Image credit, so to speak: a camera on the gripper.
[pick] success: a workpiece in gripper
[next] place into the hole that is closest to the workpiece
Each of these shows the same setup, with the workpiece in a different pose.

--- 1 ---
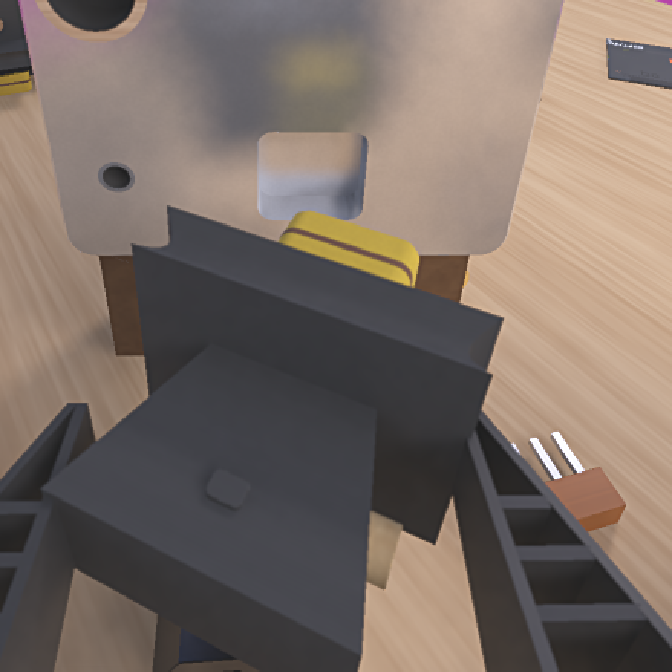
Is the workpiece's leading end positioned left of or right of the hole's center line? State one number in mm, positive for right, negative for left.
6.6

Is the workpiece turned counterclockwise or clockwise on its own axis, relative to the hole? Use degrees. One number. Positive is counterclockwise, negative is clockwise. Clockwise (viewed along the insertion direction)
-2
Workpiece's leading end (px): (351, 270)
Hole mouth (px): (311, 178)
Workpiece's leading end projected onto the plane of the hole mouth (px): (338, 179)

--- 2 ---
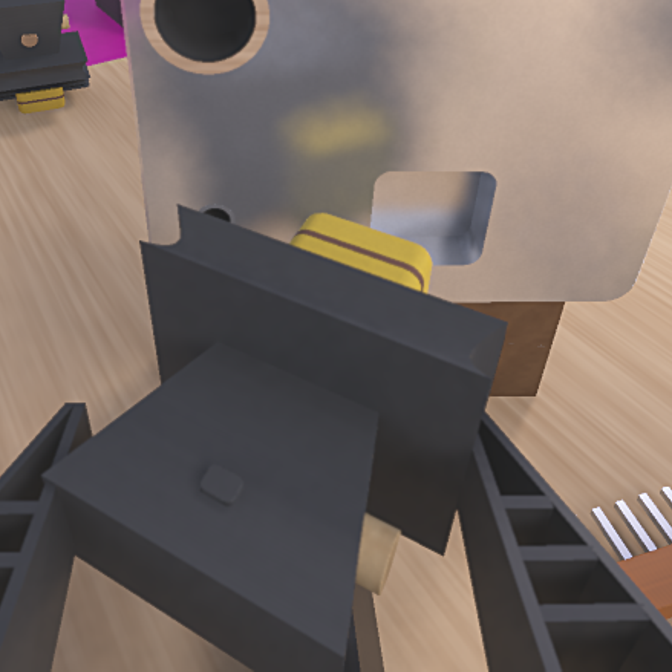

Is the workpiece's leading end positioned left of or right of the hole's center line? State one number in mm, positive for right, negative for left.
-16.0

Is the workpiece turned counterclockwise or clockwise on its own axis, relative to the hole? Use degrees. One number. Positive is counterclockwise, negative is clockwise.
0
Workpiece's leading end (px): (365, 274)
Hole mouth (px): (430, 220)
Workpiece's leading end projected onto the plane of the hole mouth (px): (358, 226)

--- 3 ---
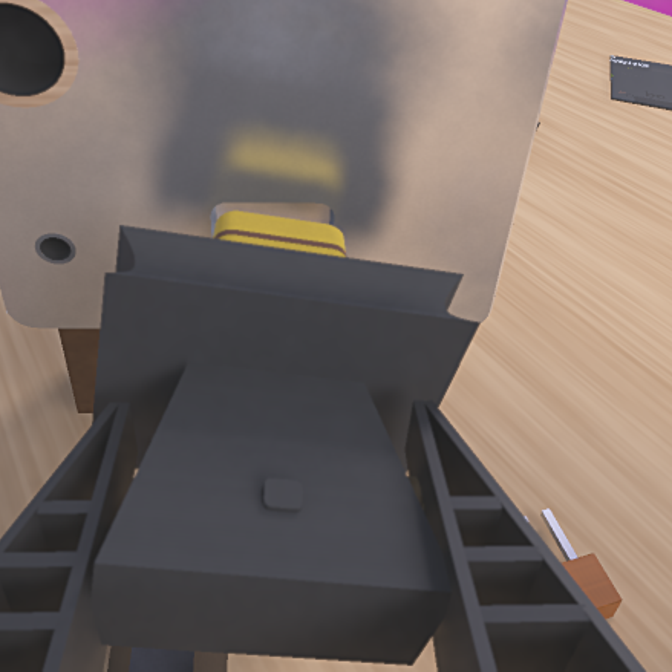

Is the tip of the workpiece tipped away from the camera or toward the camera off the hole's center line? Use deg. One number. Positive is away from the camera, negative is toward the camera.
0

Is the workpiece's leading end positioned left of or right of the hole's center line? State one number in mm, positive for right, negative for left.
-0.2

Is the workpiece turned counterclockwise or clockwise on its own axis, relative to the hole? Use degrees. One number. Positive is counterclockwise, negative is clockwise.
-11
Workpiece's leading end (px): (271, 263)
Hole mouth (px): (272, 250)
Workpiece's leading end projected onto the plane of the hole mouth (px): (271, 240)

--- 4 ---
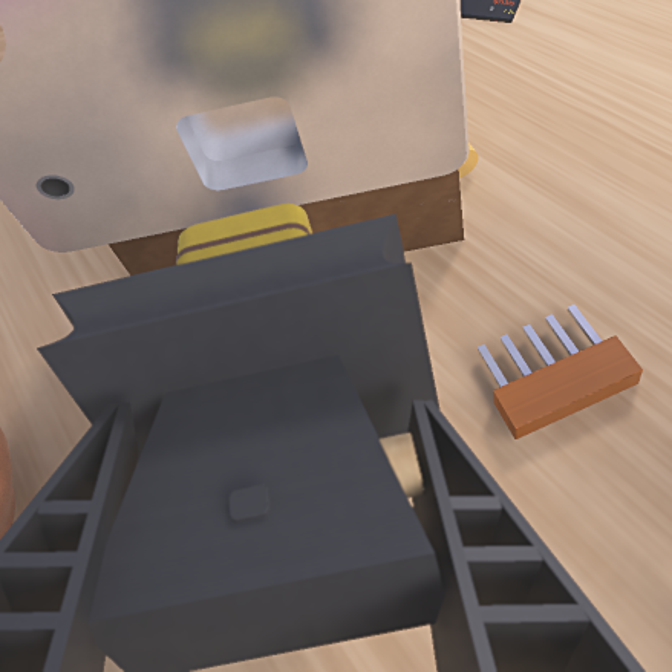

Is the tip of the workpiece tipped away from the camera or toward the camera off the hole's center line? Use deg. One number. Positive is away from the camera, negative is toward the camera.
10

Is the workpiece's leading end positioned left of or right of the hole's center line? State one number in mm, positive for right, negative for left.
1.5

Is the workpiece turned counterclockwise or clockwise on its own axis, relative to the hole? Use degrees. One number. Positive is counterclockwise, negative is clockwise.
0
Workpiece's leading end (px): (255, 257)
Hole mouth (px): (244, 146)
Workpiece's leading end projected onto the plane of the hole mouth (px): (251, 156)

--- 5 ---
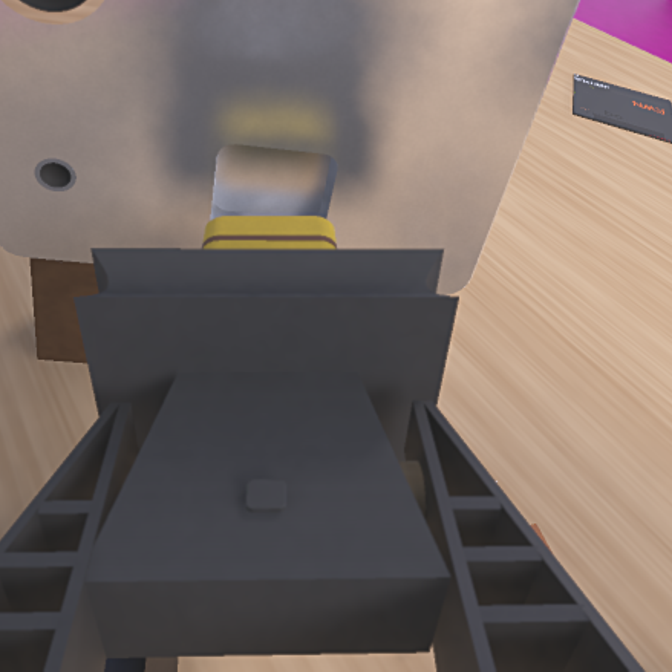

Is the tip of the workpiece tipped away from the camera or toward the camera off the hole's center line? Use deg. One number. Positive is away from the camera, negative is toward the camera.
0

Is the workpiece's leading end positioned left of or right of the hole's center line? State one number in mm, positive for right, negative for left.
-0.3

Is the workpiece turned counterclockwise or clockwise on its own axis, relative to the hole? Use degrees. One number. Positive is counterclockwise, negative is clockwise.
7
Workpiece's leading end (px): (269, 262)
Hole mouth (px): (272, 197)
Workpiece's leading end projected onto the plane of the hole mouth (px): (270, 215)

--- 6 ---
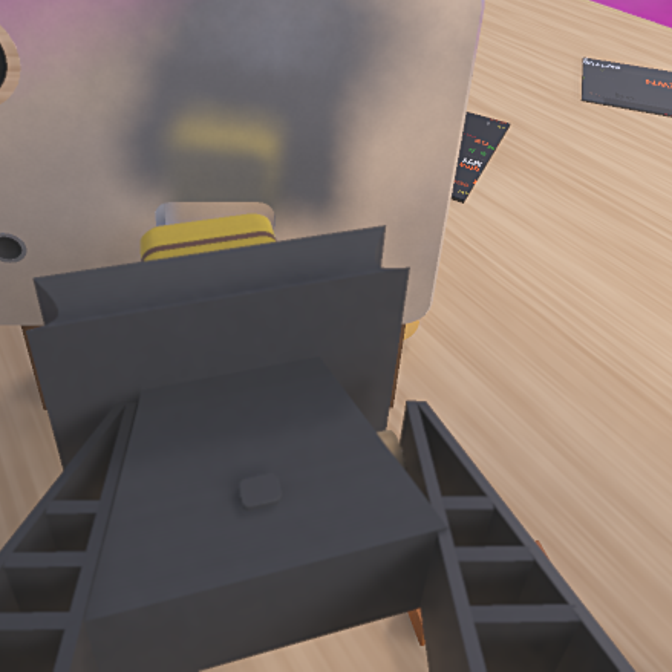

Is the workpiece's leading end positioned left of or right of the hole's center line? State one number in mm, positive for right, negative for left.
-1.4

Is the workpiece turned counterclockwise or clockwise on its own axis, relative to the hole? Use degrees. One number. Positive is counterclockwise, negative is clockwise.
0
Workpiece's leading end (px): (208, 266)
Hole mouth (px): (216, 248)
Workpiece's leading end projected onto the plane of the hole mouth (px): (213, 225)

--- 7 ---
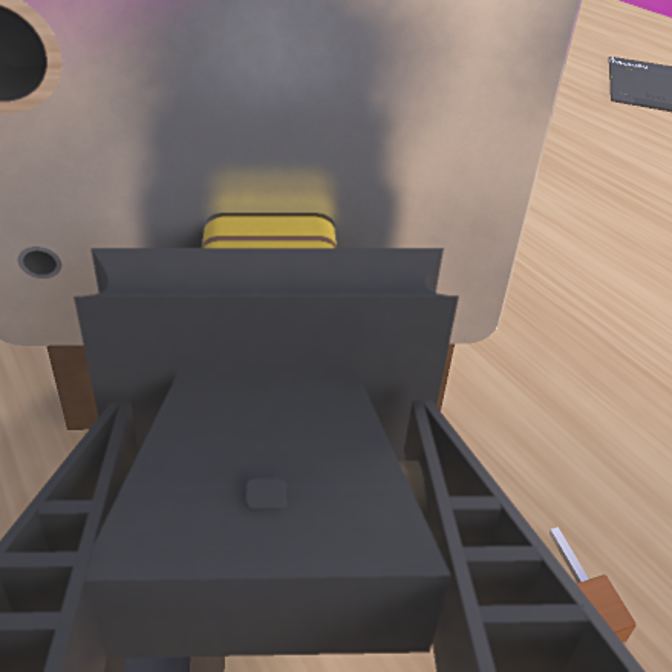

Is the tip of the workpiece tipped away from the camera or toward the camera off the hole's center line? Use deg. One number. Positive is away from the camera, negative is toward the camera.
0

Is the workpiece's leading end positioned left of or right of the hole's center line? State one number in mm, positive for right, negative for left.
0.0

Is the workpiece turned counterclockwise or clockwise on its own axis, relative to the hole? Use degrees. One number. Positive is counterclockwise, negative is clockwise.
0
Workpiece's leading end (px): (269, 263)
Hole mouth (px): (269, 262)
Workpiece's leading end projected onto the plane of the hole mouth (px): (269, 262)

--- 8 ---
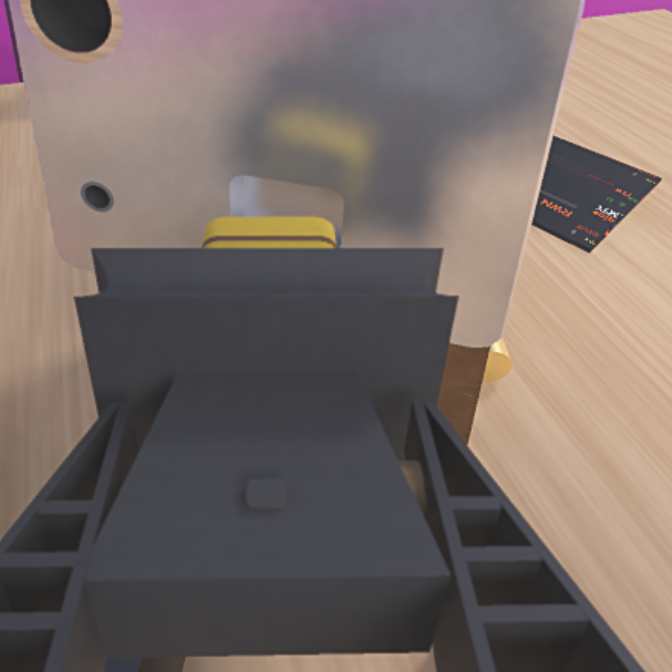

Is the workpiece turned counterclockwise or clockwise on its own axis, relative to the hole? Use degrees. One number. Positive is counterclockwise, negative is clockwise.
0
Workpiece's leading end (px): (269, 263)
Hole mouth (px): (285, 229)
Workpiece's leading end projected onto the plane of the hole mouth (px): (287, 220)
